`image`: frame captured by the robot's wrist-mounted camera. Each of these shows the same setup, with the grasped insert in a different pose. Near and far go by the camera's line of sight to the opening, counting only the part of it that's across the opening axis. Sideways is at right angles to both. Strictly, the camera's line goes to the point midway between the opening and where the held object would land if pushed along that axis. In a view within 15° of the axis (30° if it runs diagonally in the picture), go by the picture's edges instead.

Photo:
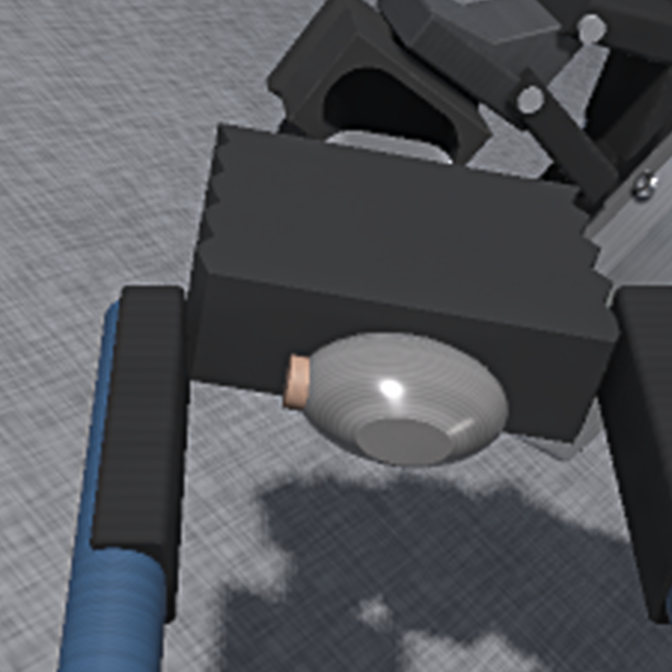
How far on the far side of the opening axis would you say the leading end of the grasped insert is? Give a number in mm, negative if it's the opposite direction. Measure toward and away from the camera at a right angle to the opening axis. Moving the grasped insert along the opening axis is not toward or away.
1.4
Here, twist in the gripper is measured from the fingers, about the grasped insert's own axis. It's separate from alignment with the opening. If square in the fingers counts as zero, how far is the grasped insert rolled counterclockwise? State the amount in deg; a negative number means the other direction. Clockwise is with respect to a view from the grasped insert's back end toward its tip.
-9.9
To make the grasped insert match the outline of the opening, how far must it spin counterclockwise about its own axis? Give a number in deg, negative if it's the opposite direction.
-27.5
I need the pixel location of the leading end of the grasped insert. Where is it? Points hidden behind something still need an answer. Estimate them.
(384, 166)
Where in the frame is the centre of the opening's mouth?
(391, 128)
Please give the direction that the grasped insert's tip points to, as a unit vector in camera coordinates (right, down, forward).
[0.04, -0.58, 0.81]

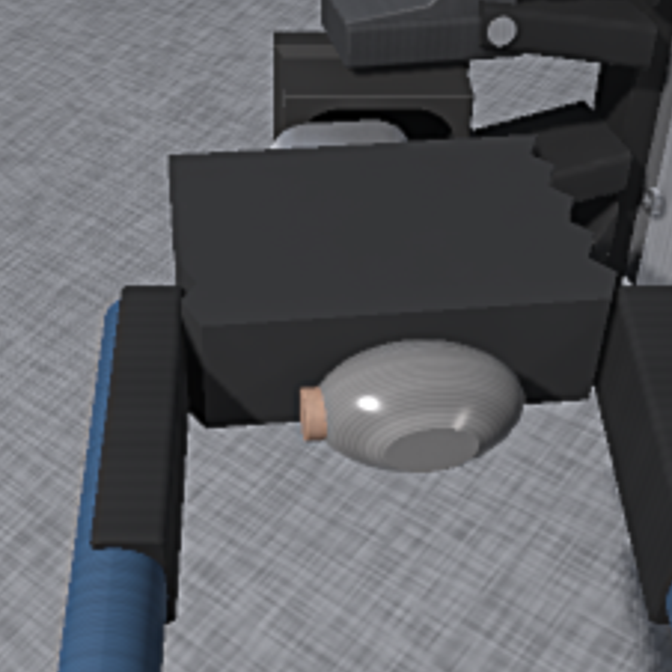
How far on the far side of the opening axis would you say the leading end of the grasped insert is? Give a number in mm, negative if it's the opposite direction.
-1.1
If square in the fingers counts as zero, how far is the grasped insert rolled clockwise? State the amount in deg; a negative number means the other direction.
0.1
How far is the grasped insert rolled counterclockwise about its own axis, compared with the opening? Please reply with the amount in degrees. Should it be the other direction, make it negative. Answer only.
0.1
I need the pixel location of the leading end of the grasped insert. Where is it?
(337, 152)
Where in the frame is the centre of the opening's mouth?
(375, 149)
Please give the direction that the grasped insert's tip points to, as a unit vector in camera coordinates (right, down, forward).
[-0.11, -0.63, 0.77]

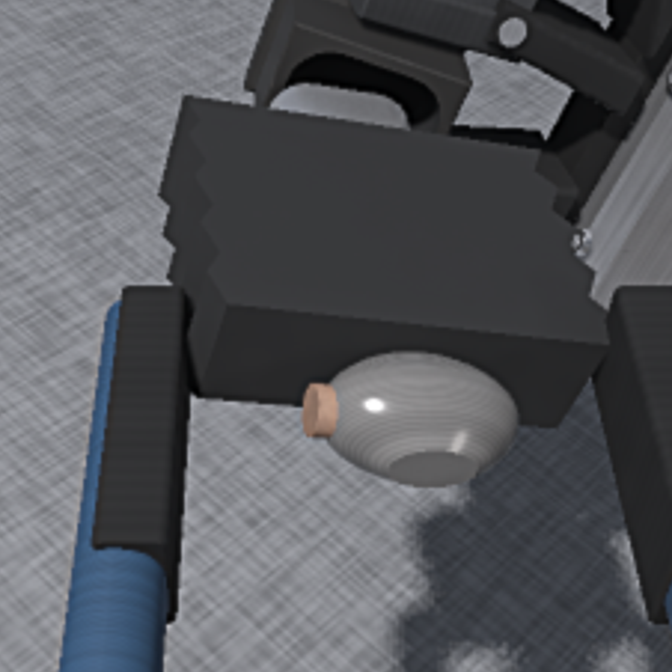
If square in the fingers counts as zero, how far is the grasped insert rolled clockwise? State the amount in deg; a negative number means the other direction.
15.4
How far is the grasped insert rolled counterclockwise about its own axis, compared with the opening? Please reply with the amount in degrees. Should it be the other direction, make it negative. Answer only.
5.0
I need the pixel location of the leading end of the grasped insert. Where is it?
(335, 118)
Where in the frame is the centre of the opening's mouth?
(362, 106)
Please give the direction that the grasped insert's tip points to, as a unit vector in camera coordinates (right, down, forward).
[-0.13, -0.72, 0.68]

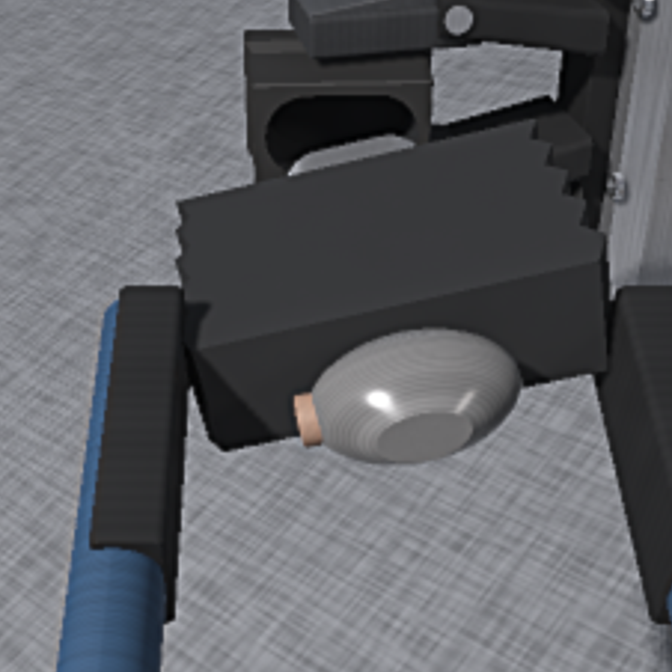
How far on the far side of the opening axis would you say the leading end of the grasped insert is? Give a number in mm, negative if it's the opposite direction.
2.6
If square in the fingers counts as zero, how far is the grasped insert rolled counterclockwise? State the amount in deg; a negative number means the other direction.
12.7
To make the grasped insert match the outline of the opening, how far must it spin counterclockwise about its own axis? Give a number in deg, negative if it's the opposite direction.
-11.3
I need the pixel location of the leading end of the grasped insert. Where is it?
(354, 173)
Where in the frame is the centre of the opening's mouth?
(341, 136)
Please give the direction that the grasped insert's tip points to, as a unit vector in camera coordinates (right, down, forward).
[-0.06, -0.56, 0.83]

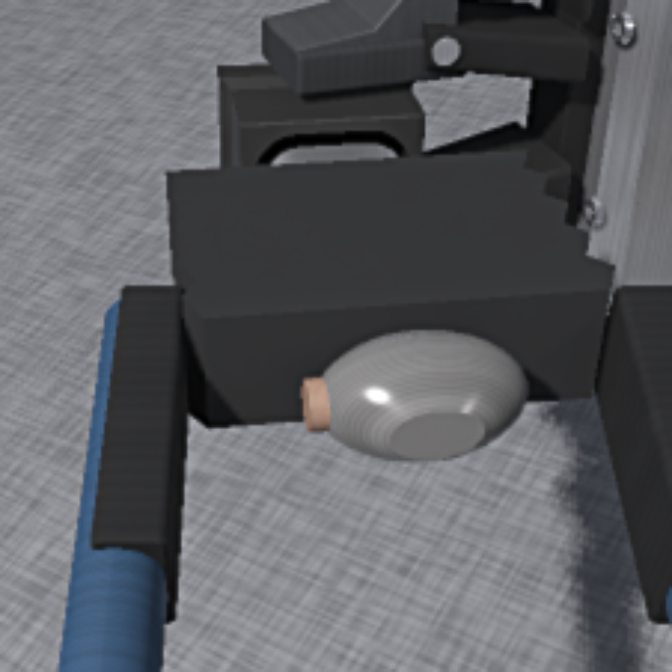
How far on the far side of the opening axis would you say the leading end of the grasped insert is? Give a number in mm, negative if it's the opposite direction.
0.2
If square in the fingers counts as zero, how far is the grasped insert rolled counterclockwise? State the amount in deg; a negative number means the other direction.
0.2
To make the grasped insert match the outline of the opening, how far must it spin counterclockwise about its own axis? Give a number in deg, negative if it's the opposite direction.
0.0
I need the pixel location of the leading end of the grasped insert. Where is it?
(333, 176)
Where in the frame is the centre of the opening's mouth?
(332, 173)
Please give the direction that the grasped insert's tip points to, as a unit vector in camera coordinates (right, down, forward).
[-0.13, -0.55, 0.82]

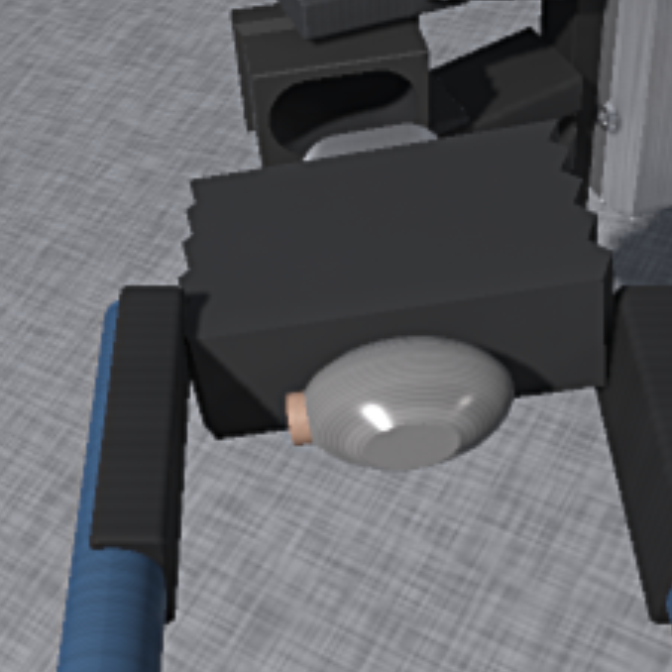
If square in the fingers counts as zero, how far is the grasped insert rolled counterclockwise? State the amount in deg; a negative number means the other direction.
10.4
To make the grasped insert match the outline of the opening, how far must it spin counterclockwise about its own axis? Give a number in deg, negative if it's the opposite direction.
-4.3
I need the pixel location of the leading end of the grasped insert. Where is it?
(372, 159)
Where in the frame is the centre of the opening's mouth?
(343, 113)
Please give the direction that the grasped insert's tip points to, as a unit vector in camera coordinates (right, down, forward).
[0.00, -0.60, 0.80]

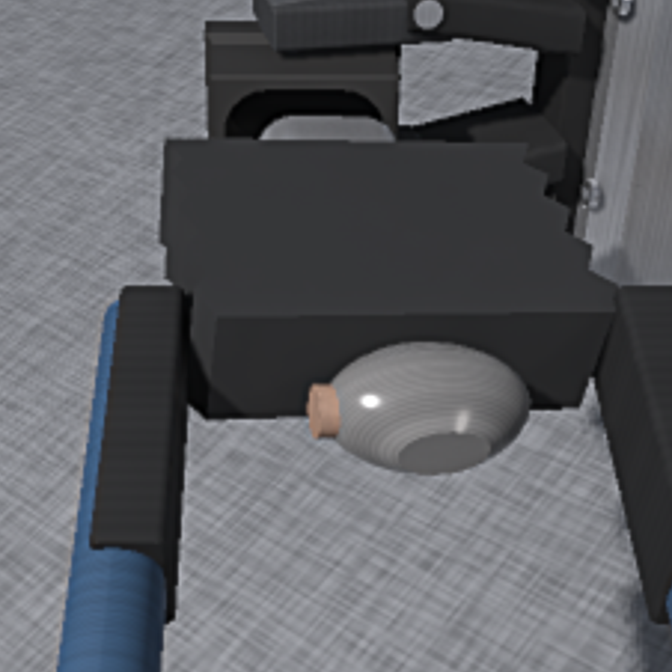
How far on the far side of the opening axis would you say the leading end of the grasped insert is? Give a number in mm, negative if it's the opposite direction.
1.7
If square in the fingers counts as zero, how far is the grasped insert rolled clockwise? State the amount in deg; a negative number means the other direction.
6.4
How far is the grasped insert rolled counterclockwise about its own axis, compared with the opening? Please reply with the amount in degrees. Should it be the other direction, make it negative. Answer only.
-5.9
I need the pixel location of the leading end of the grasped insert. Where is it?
(325, 146)
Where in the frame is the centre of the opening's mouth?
(304, 132)
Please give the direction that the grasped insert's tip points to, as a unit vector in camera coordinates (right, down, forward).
[-0.17, -0.64, 0.75]

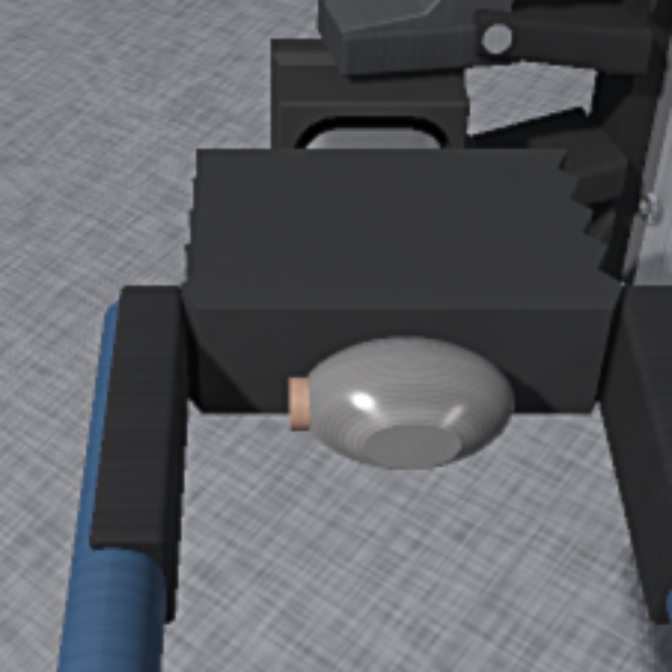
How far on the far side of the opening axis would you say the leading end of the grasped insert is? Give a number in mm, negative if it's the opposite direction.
0.0
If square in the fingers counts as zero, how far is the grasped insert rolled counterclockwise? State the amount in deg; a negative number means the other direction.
0.0
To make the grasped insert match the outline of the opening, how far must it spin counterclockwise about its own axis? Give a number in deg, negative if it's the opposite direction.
0.0
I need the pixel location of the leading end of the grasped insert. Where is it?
(372, 159)
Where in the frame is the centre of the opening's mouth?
(372, 157)
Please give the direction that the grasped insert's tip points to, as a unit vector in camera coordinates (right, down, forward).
[0.00, -0.60, 0.80]
